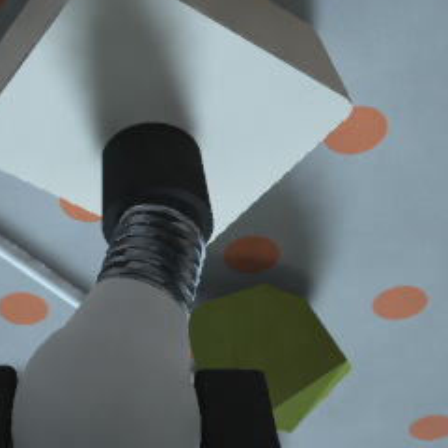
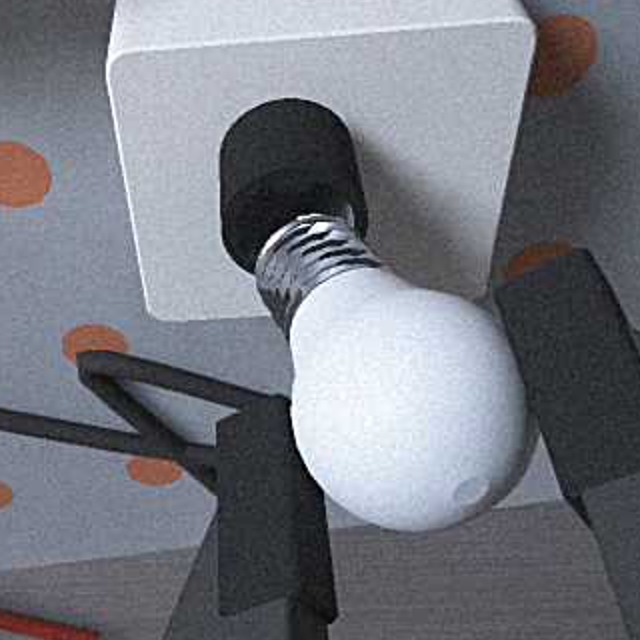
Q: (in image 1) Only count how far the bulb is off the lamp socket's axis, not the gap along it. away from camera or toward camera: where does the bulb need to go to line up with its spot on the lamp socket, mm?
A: away from camera, 3 mm
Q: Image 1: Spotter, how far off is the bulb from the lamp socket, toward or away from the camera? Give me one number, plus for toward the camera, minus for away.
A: +3 mm
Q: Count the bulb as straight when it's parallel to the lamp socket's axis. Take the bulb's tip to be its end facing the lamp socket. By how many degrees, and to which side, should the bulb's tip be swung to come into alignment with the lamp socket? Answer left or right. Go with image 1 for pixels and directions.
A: 18 degrees, left
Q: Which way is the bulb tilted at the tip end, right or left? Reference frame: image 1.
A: Right
